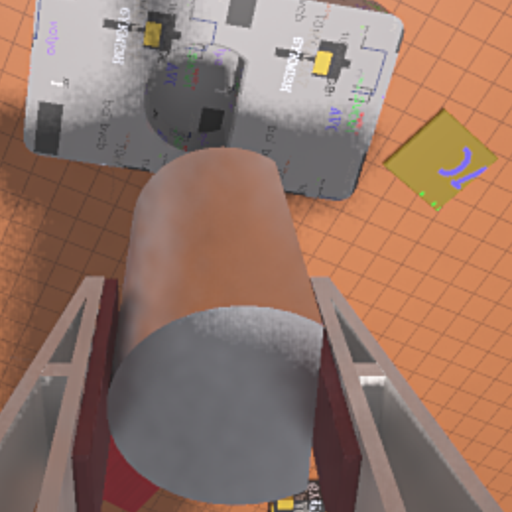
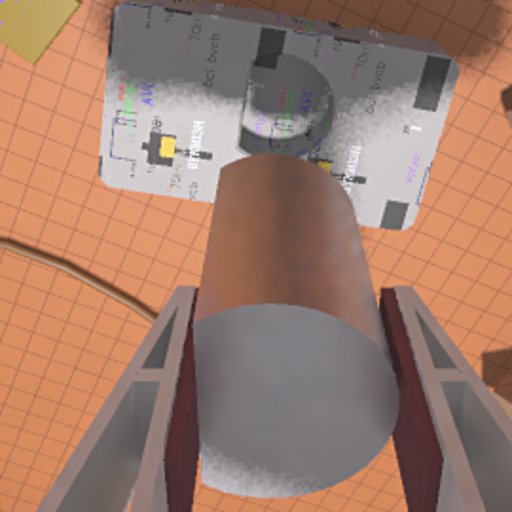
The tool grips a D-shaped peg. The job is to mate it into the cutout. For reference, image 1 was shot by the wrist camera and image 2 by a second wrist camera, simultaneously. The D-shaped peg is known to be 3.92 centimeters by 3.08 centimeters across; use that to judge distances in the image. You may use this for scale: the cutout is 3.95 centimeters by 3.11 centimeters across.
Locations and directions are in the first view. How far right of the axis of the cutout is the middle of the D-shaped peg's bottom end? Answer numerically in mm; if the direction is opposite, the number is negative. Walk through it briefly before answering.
Leading end at (221,226), cutout at (202,101)
Gap along the axis ≈ 72.1 mm
Pushed straight in, it lands at (208,101)
Its miss has a component of 6.4 px right
Scale that way ≈ 3.0 px/mm
Offset = 6.4 / 3.0 = 2.1 mm
=> 2.1
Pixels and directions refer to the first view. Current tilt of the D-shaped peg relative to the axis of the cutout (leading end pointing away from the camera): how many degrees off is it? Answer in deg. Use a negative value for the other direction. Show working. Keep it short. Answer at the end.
If it were straight, the D-shaped peg would be seen about 34° from end-on
It's seen about 34° from end-on
Its tail end leans 34 - 34 = 0°
=> 0
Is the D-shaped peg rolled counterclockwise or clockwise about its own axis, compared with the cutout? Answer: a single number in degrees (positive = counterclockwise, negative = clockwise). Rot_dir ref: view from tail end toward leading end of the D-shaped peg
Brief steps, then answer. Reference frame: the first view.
Across its leading end, its midline runs from (151,226) to (290,226)
Matched to the cutout, that would run from (152,216) to (288,236)
So it's rolled about 10° counterclockwise
=> 10
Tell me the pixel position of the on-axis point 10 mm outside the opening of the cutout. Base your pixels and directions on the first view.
(203,114)
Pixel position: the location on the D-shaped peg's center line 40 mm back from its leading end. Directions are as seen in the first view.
(235,371)
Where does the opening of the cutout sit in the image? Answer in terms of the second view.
(277,110)
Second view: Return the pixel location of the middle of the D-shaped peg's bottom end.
(271,230)
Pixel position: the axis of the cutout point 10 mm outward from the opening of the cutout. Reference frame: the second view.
(278,122)
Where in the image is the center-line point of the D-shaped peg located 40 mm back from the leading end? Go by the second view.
(271,368)
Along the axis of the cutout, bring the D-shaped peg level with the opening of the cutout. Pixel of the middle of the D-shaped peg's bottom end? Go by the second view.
(271,111)
